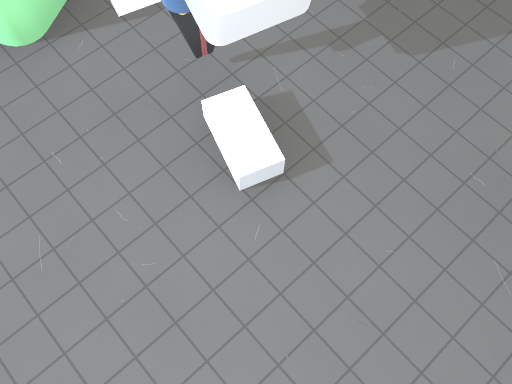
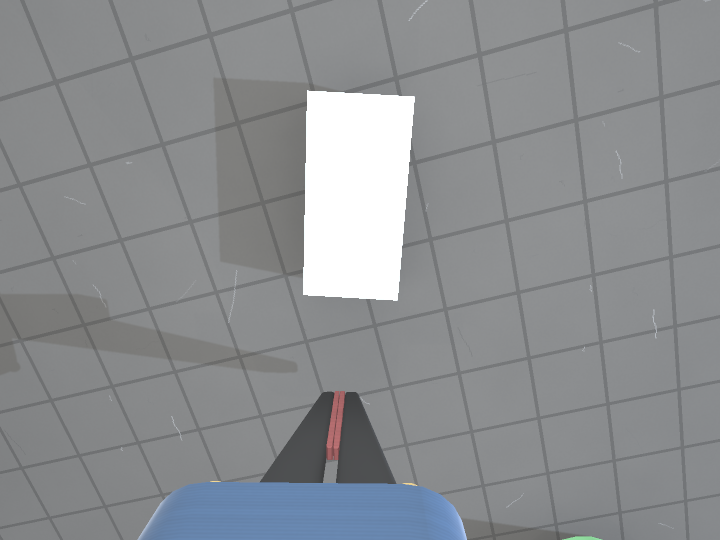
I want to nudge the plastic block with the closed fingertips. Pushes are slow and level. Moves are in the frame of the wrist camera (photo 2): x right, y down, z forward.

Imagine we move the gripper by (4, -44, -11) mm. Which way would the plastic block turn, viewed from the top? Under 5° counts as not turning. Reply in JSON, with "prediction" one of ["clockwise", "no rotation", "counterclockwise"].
{"prediction": "no rotation"}
